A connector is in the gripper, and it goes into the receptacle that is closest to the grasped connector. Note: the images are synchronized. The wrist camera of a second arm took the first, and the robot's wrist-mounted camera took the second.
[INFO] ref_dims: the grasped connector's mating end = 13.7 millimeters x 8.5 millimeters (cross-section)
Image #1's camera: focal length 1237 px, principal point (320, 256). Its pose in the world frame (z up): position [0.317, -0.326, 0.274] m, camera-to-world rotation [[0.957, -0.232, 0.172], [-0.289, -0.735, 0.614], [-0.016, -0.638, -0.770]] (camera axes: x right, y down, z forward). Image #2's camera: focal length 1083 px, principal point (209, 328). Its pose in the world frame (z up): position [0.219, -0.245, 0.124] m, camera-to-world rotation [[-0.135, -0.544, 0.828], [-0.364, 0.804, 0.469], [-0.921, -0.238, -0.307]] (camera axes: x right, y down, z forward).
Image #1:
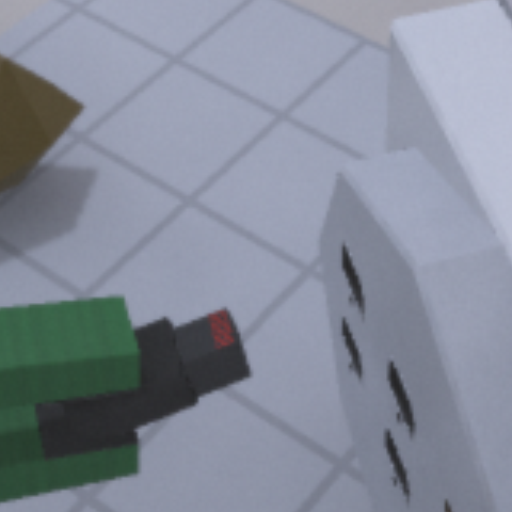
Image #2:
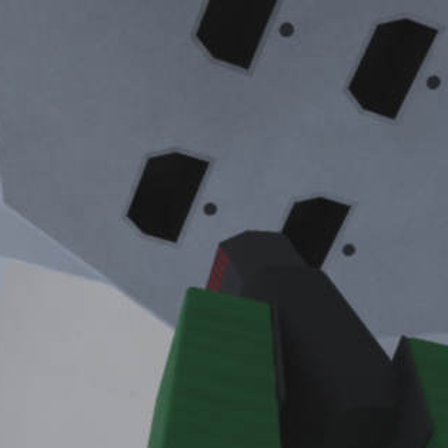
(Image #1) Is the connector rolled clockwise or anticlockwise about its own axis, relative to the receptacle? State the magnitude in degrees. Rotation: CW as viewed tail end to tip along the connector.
7° anticlockwise

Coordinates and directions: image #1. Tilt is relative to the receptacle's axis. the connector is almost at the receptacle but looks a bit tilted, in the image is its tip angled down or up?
its tip is angled up.

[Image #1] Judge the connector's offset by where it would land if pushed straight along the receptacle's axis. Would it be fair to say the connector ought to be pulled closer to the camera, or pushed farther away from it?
pulled

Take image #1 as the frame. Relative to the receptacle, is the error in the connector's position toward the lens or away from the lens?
Away from the lens

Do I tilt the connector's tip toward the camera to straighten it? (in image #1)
No.

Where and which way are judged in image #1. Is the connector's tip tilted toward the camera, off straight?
Yes.

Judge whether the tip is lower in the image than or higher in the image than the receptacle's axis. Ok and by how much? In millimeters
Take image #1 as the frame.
6 mm lower
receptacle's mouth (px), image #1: (352, 277)
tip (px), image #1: (238, 337)
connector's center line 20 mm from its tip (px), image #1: (142, 375)
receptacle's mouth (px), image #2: (165, 195)
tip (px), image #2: (238, 274)
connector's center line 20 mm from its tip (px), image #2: (298, 367)
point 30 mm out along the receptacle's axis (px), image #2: (189, 301)
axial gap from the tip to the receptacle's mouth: 24 mm
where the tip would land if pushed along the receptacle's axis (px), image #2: (212, 193)
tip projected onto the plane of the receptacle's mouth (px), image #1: (356, 308)

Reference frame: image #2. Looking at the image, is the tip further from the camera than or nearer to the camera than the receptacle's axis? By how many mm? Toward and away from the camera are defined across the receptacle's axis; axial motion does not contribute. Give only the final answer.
2 mm further

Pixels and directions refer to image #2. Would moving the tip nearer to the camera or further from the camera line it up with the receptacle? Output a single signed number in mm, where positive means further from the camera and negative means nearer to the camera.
-2
